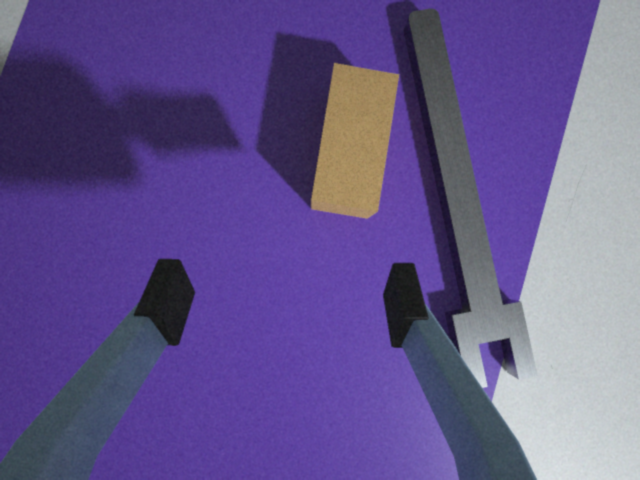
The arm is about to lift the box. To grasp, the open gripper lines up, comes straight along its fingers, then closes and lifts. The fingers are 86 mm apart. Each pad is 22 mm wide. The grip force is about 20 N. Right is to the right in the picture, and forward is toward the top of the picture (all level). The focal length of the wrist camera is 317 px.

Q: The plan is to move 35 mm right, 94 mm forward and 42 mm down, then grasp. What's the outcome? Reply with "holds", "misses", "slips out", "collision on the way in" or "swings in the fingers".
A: misses

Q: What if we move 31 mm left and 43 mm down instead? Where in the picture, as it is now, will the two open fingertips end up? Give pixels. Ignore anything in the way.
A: (163, 271) and (315, 274)

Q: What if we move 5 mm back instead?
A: (188, 289) and (387, 292)

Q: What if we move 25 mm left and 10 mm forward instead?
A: (129, 253) and (328, 256)

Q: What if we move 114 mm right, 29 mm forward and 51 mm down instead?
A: (412, 222) and (551, 224)
